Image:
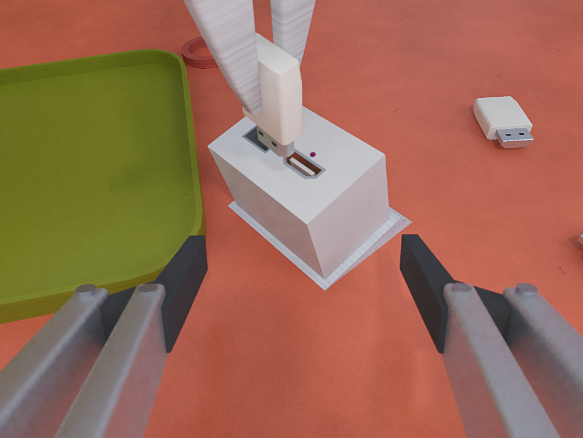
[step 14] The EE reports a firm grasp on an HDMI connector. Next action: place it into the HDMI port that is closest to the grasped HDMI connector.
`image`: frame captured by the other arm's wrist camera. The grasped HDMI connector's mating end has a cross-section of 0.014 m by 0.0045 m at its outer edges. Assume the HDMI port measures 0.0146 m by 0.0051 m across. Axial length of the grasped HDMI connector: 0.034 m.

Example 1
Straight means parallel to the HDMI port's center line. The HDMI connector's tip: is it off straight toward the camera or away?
Away, by 3.1°.
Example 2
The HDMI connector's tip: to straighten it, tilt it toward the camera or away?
Toward, by 3.1°.
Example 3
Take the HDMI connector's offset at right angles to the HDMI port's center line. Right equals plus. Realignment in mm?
7 mm
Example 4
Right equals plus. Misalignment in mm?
-7 mm
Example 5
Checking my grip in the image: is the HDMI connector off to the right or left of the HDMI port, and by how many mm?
Left, 7 mm
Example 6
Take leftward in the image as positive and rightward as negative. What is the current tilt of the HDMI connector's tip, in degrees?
10.0°
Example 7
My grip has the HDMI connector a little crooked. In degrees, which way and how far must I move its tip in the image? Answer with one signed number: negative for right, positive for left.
-10.0°
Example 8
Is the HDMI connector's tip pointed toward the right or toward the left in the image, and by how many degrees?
Toward the left, 10.0°
